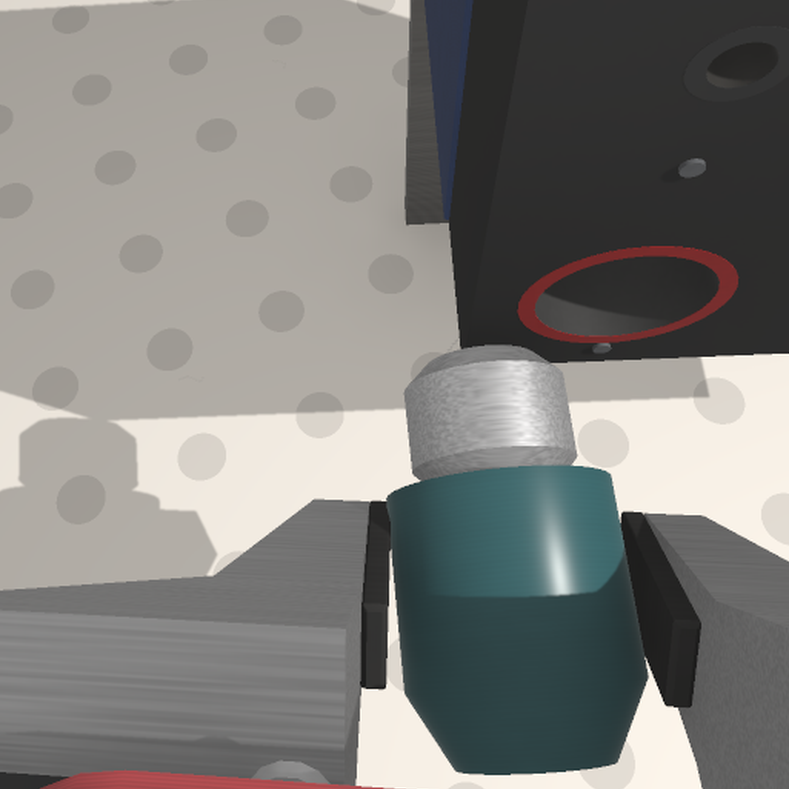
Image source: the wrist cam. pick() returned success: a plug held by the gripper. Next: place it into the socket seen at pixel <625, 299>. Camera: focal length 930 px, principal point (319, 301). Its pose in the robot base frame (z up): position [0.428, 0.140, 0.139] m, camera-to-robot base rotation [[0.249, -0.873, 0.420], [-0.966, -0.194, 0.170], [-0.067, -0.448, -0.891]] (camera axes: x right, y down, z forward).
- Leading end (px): (479, 363)
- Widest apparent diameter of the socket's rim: 186 px
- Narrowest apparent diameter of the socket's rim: 75 px
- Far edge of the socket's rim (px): (623, 334)
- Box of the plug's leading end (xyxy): [425, 345, 535, 380]
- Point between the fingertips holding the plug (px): (502, 540)
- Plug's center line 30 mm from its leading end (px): (519, 652)
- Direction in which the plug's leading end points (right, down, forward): [-0.07, -0.92, 0.38]
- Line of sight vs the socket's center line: 65°
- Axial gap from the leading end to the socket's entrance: 2 mm
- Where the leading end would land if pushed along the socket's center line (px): (477, 345)

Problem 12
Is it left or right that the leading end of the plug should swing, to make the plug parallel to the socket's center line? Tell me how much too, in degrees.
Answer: Right, 2°

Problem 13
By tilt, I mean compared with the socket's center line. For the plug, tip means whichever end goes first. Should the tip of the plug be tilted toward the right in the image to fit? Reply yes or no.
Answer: yes

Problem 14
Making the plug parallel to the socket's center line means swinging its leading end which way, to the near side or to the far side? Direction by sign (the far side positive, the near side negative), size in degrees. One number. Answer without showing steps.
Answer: +5

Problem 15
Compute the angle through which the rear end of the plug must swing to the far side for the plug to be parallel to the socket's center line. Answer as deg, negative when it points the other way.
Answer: -5

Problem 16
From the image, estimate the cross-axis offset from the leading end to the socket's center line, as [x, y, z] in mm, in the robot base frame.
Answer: [3.7, -13.5, 10.0]

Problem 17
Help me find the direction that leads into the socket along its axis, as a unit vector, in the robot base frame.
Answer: [0.96, 0.27, 0.00]

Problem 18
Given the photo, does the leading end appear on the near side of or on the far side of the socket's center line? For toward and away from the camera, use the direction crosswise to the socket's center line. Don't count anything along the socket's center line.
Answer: Far side

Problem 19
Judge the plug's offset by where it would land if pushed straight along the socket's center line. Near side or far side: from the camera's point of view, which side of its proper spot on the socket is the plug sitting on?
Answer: Far side

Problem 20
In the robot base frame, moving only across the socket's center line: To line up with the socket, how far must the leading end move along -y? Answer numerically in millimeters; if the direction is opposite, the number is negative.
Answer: +13

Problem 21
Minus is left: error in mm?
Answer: -16 mm
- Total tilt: 5°
